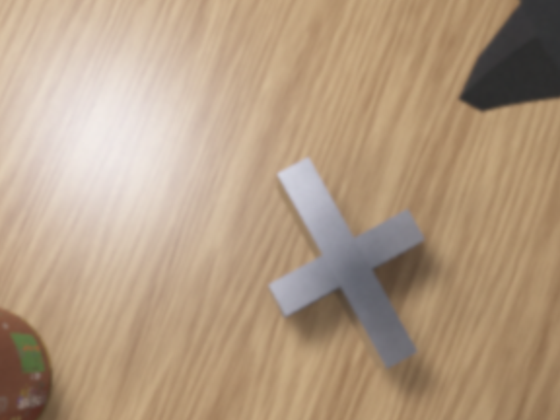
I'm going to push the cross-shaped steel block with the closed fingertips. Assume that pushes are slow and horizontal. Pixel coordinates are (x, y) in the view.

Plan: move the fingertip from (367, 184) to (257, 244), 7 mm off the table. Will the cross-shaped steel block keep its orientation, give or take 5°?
No.
